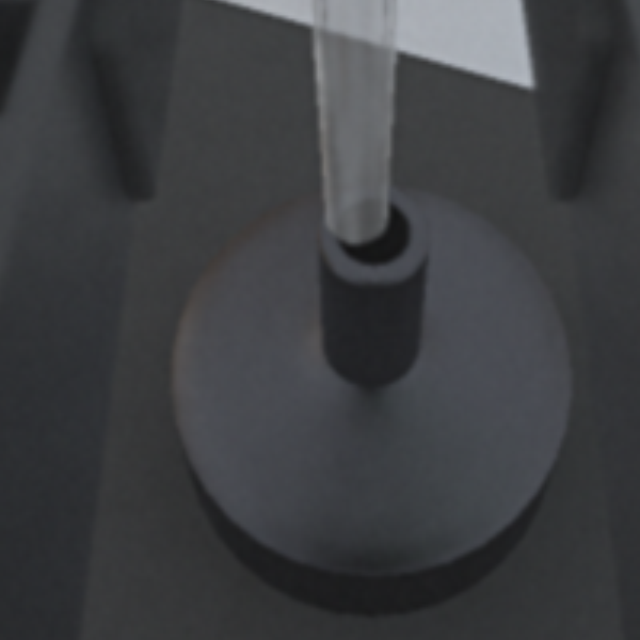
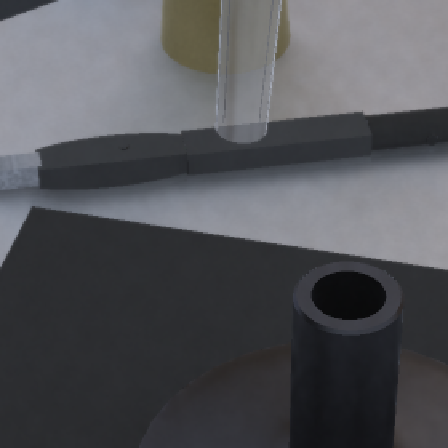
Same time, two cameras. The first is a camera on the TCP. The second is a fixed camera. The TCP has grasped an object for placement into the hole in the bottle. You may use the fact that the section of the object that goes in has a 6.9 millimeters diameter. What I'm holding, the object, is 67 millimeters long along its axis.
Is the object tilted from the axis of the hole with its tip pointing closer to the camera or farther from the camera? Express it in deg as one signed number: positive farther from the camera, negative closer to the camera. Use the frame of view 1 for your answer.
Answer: -4
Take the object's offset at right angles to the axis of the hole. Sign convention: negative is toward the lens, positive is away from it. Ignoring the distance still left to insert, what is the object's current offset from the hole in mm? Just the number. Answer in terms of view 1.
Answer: -12.2
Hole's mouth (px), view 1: (373, 231)
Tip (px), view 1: (356, 217)
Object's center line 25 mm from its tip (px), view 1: (355, 25)
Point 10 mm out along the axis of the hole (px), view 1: (375, 182)
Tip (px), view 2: (241, 128)
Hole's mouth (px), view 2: (348, 295)
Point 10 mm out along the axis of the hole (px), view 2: (352, 227)
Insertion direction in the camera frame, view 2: [0.00, 0.72, 0.69]
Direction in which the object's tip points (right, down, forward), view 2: [-0.07, 0.73, 0.68]
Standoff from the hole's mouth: 23.0 mm
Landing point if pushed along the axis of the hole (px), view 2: (241, 291)
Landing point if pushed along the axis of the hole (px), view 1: (356, 334)
